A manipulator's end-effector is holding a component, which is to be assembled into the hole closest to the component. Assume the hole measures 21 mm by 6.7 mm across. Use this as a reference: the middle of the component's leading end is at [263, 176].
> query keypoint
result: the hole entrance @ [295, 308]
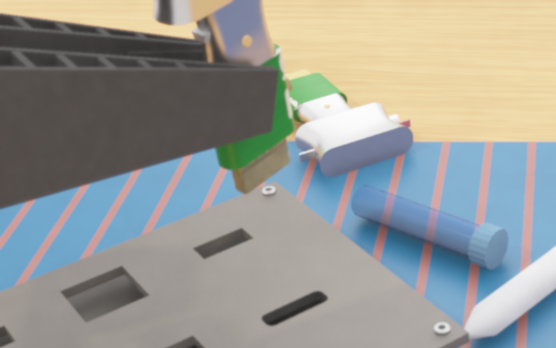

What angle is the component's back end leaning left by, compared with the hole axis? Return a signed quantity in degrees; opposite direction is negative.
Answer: 1

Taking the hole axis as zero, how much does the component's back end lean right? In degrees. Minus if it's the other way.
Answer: -1

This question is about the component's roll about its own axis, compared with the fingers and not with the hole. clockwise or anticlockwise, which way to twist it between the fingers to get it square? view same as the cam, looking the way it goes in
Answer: clockwise

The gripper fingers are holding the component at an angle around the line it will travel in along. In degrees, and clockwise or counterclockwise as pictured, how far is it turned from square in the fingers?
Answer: 16 degrees, counterclockwise

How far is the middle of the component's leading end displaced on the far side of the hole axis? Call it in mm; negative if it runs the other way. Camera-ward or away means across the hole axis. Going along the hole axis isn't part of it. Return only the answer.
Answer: -1.0

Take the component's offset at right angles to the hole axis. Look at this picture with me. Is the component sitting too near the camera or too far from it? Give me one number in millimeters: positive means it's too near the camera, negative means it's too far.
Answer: +1.0 mm

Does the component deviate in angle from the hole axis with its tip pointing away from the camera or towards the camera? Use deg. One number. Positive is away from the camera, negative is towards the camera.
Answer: 4

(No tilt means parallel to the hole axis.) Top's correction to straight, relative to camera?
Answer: 4° away from the camera.

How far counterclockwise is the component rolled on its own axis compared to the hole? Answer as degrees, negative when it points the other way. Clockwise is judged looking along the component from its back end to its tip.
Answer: 16

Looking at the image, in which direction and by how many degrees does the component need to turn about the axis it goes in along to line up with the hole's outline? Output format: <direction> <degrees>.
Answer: clockwise 16

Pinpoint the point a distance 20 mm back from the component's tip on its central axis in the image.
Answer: [250, 112]

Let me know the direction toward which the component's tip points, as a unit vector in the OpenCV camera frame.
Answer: [0.04, 0.75, 0.66]

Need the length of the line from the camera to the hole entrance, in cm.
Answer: 33.1 cm

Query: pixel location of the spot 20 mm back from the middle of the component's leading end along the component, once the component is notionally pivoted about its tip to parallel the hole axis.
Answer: [251, 110]

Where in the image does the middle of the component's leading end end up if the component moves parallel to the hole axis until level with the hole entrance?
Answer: [287, 311]

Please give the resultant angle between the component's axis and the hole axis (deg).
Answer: 4
